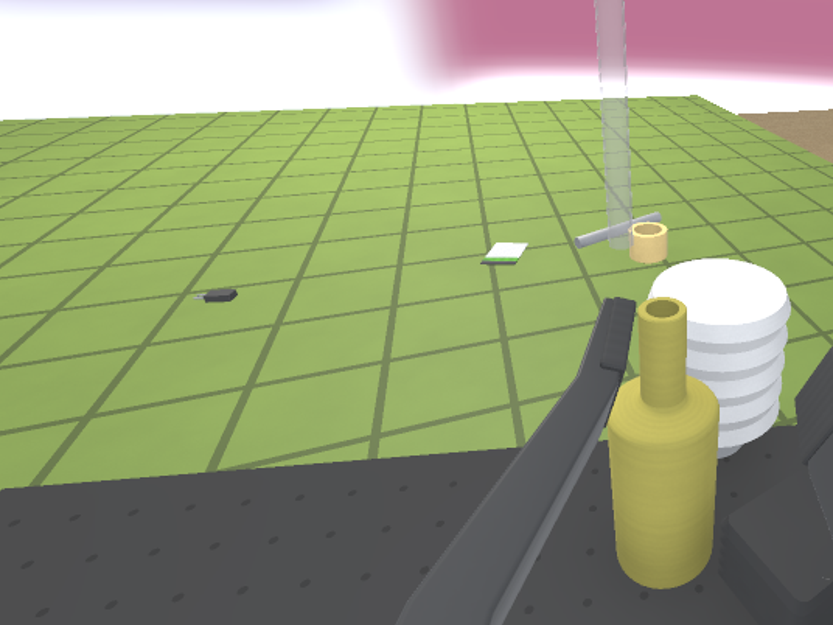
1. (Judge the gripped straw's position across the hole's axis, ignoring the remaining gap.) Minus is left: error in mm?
-11 mm
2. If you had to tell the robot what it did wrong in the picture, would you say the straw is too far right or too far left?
I'd say it's too far left.
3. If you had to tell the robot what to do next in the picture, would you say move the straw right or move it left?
I'd say move it right.
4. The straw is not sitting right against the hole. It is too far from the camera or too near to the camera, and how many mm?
Too near to the camera, by 5 mm.
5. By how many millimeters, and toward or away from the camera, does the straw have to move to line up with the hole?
5 mm away from the camera.
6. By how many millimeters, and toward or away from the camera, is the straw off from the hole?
5 mm toward the camera.
